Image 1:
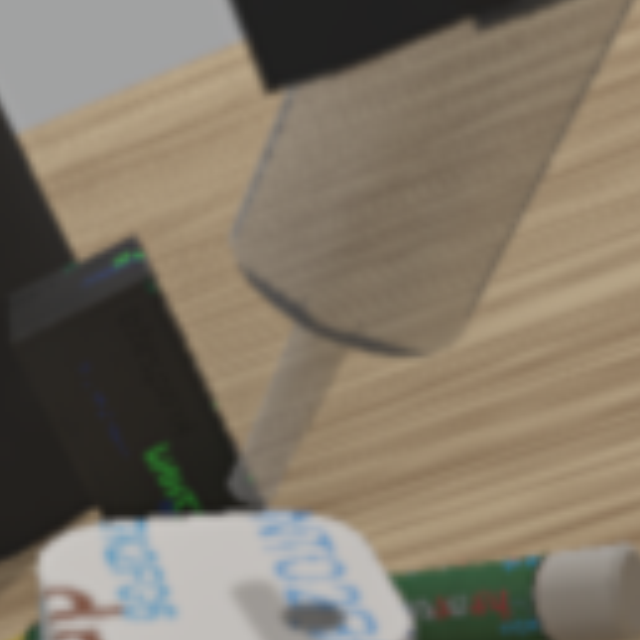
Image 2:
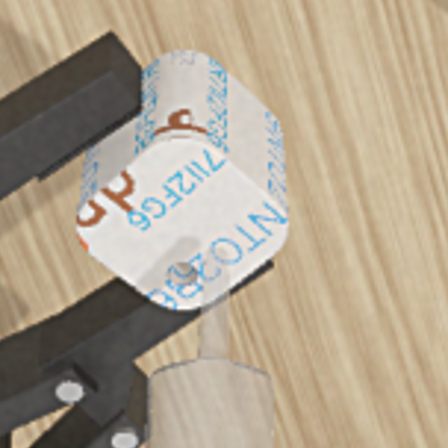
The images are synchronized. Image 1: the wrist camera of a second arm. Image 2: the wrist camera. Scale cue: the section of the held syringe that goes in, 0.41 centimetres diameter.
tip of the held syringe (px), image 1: [251, 490]
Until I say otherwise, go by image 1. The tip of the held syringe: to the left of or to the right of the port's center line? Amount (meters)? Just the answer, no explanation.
left, 0.0047 m
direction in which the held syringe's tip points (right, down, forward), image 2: [0.03, -0.95, 0.30]
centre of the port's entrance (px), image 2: [182, 274]
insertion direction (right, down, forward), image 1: [-0.02, 0.88, 0.48]
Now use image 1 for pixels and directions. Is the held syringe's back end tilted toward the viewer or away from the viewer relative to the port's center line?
toward
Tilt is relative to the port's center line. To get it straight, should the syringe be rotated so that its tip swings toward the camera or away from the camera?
Toward the camera
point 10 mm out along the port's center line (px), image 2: [181, 320]
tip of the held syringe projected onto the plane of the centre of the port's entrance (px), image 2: [216, 227]
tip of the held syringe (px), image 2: [216, 252]
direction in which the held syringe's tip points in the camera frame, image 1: [-0.34, 0.68, 0.65]
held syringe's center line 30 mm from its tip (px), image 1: [412, 138]
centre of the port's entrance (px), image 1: [313, 617]
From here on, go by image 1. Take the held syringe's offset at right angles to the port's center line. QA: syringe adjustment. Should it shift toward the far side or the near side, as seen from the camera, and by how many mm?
Near side, 8.8 mm
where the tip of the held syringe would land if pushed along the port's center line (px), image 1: [250, 561]
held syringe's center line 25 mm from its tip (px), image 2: [210, 422]
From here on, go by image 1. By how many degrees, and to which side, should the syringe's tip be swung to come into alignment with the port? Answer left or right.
19.2 degrees, right
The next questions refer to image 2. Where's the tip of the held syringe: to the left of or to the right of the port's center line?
right
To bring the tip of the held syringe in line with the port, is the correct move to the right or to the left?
left
